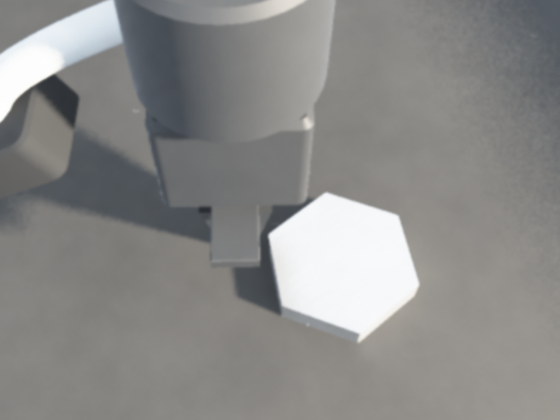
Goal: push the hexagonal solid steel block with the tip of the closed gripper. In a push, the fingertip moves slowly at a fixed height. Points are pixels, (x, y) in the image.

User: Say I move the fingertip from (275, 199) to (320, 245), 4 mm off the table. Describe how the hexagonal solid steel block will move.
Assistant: It slides along with almost no turn.
